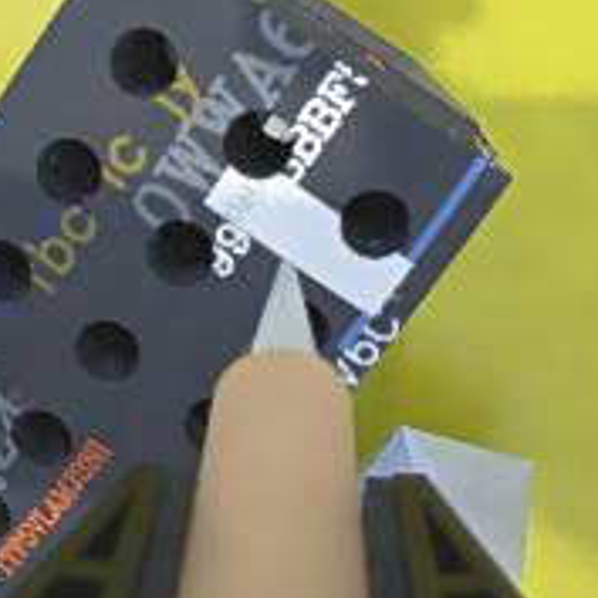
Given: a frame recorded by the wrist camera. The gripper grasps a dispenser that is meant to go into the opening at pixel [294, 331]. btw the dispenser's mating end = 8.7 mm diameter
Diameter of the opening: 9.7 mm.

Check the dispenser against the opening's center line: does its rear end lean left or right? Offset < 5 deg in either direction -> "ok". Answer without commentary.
right
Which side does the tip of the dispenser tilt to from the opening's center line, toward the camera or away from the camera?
toward
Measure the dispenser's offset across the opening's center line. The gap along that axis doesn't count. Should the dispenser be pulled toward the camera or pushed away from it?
pushed
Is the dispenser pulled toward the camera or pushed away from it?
pulled
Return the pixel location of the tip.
[287, 265]
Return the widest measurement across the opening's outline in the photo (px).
71 px
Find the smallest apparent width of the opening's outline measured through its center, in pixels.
64 px
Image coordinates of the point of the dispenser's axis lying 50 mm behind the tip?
[278, 479]
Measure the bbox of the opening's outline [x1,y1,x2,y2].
[258, 299, 329, 363]
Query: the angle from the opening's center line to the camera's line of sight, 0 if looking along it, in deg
21 deg
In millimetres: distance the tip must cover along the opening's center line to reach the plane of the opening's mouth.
3.9 mm
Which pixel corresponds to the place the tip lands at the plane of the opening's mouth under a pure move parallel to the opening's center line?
[290, 257]
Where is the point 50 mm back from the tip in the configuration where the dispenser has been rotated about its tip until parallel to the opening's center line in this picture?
[226, 427]
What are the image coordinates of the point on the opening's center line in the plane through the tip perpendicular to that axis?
[291, 341]
